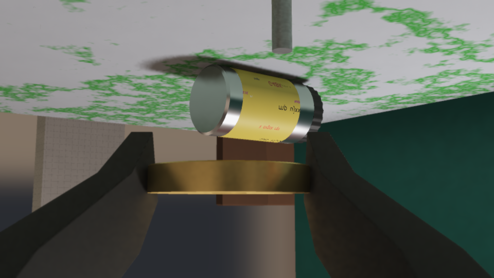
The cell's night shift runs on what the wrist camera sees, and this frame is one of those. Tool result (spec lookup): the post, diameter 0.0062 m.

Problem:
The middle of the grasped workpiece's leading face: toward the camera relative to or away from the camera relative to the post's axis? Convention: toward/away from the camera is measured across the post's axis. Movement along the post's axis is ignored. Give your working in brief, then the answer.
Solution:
Leading end at (229, 166), post at (282, 51)
Gap along the axis ≈ 35.6 mm
Pushed straight on, it lands at (229, 46)
Its miss has a component of 4.8 px toward the camera
Scale that way ≈ 1.04 px/mm
Offset = 4.8 / 1.04 = 4.6 mm
Final answer: toward
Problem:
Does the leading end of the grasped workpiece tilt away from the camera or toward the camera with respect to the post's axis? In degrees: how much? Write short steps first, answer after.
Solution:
If it were straight, the grasped workpiece would be seen about 86° from end-on
It's seen about 86° from end-on
Its back end leans 86 - 86 = 0°
Final answer: 0 degrees
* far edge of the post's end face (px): (281, 54)
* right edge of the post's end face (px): (292, 50)
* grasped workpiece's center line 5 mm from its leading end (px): (229, 184)
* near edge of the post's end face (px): (282, 47)
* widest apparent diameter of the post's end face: 20 px
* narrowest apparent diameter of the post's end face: 6 px
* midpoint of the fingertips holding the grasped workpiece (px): (230, 167)
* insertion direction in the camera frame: [0.00, -0.99, 0.13]
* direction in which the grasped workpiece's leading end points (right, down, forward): [0.00, -0.99, 0.13]
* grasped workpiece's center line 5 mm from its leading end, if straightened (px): (229, 184)
